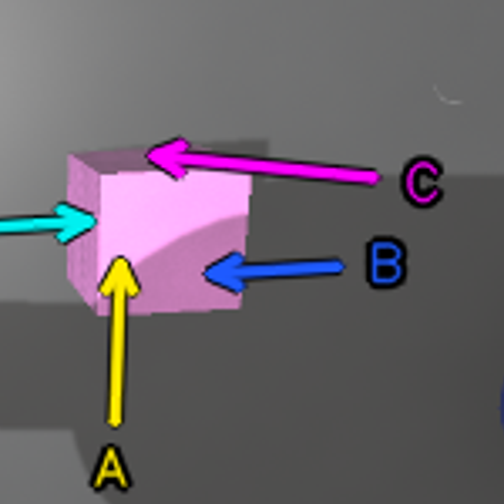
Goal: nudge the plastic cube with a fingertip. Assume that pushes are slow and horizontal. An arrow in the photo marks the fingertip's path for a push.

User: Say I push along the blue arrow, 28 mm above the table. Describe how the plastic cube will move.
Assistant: It slides, and turns clockwise by about 5° (seen from above).
